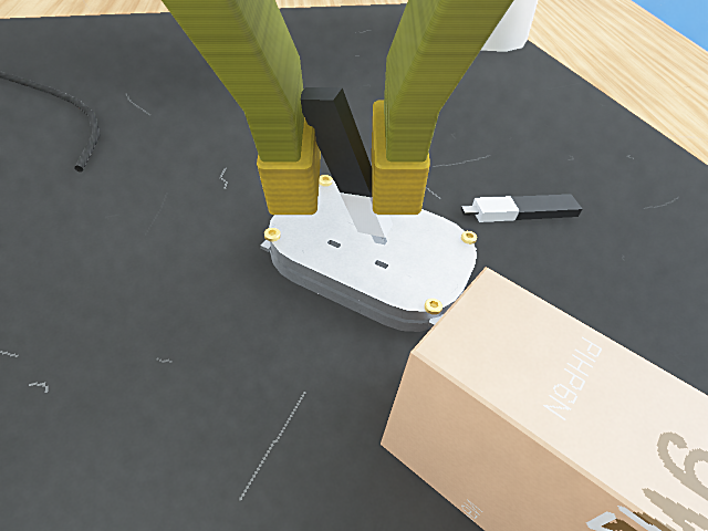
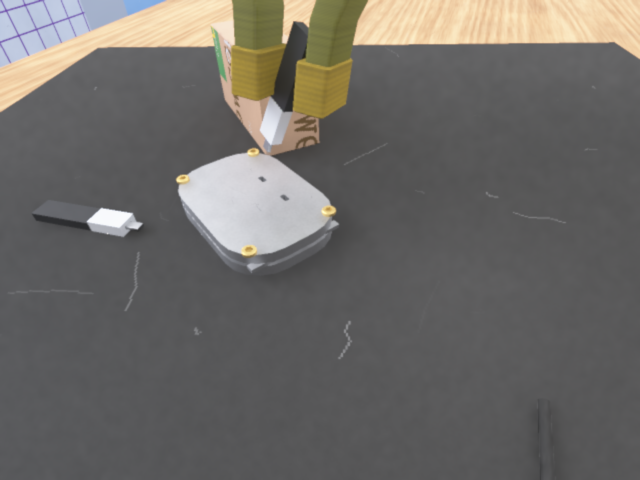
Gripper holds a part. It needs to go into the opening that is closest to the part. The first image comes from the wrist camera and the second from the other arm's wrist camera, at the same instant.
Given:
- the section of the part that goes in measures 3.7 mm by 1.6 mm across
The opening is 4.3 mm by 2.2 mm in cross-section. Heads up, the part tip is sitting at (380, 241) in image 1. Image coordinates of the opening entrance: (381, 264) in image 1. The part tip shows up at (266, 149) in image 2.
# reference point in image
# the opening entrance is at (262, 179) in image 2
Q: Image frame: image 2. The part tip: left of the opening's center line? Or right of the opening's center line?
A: Right

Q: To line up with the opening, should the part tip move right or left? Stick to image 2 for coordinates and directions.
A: Left

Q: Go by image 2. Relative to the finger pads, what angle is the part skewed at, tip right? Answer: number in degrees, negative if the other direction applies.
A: -18

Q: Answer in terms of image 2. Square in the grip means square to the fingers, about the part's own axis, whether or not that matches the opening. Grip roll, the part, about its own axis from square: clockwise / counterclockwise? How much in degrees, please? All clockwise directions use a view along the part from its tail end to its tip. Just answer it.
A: 28 deg clockwise

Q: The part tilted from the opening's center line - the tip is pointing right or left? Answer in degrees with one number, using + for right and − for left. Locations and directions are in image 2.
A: -21

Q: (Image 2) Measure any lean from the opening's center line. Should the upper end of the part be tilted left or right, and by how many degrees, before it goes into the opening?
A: Left, 21 degrees

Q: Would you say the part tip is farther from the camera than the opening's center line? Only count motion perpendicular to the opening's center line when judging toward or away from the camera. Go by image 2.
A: Yes

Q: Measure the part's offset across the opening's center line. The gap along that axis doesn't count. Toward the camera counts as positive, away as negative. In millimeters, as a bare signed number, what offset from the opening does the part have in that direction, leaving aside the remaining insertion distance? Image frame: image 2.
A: -1.5

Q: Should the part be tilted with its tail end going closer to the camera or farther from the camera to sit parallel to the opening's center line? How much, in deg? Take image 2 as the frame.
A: 10 deg farther

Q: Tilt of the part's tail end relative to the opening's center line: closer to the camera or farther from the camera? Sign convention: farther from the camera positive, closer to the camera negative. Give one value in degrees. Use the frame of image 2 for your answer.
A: -10
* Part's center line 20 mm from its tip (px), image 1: (359, 190)
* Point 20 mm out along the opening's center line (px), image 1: (390, 214)
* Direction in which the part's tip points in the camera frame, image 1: [0.30, 0.58, 0.76]
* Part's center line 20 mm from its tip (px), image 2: (281, 105)
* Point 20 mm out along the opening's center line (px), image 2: (255, 134)
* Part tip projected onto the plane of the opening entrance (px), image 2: (270, 176)
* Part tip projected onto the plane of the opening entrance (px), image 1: (375, 271)

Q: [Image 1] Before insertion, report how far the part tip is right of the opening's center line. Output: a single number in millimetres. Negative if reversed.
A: -1.3
